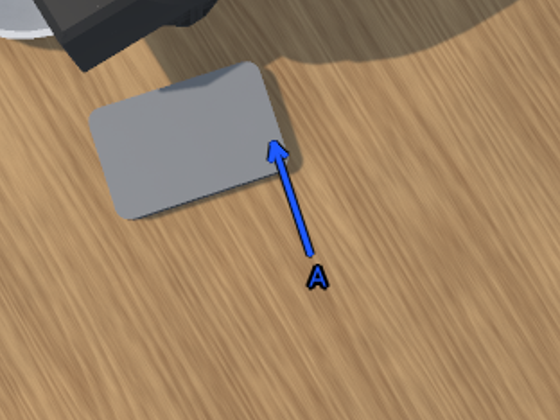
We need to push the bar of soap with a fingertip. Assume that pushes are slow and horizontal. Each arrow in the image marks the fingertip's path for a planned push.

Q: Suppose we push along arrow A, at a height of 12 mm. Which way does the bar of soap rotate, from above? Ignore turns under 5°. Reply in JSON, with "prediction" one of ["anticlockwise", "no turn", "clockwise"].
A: {"prediction": "anticlockwise"}
